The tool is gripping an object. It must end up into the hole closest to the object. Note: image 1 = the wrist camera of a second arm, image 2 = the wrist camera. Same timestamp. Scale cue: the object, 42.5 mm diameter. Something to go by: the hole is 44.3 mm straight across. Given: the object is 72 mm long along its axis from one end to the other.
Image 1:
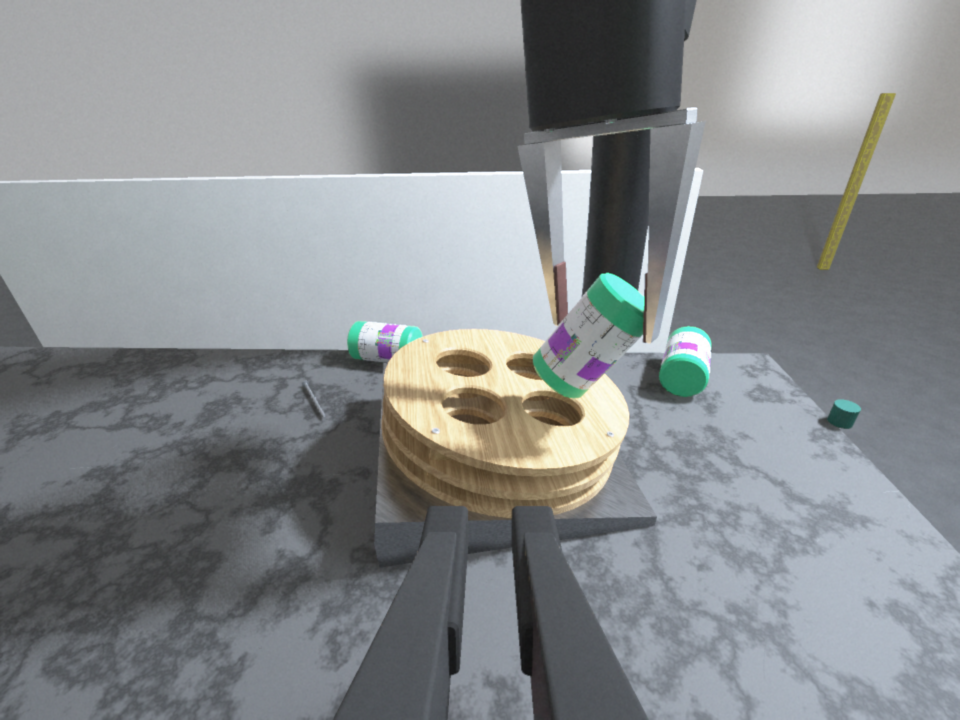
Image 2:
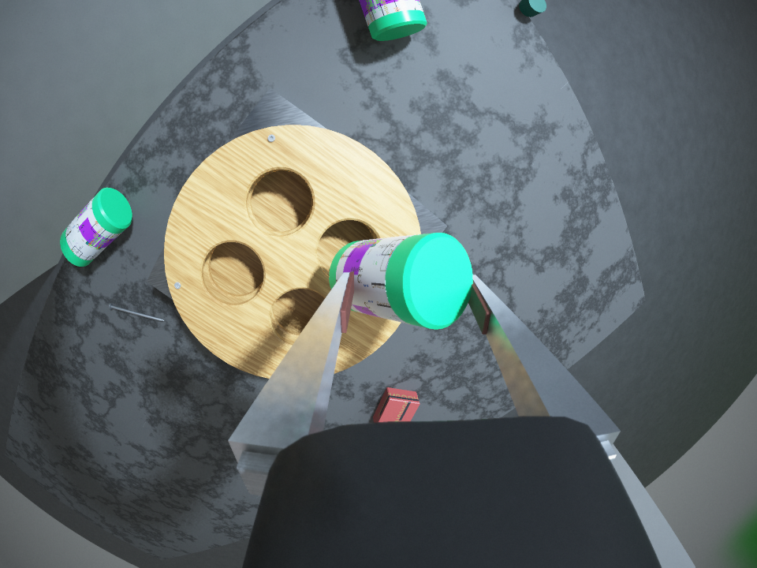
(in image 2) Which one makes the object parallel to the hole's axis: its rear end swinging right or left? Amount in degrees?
21.0° left

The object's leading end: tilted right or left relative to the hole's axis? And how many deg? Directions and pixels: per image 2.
21.0° left

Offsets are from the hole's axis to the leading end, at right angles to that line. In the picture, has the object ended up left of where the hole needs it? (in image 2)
No

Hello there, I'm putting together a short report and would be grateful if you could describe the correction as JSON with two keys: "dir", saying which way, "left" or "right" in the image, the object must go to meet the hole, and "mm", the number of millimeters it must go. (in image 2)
{"dir": "left", "mm": 1}

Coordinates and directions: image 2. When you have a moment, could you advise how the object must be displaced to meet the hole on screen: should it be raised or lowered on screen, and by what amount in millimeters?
Raised, 9 mm

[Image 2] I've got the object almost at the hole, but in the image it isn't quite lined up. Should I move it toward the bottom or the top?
top

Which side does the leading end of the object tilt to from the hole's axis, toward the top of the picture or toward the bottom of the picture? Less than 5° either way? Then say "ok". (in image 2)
down
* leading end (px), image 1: (556, 376)
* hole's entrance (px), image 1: (552, 406)
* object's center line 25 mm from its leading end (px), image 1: (580, 350)
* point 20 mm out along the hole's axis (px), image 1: (559, 382)
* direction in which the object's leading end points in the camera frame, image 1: [-0.52, 0.69, 0.50]
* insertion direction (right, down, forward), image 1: [-0.15, 0.86, 0.48]
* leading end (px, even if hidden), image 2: (359, 276)
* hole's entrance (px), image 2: (349, 252)
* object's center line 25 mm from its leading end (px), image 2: (382, 277)
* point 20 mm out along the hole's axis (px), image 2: (354, 259)
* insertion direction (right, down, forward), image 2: [-0.23, -0.28, 0.93]
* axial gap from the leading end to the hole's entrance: 29 mm
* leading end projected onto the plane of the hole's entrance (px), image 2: (351, 265)
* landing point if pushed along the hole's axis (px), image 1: (547, 411)
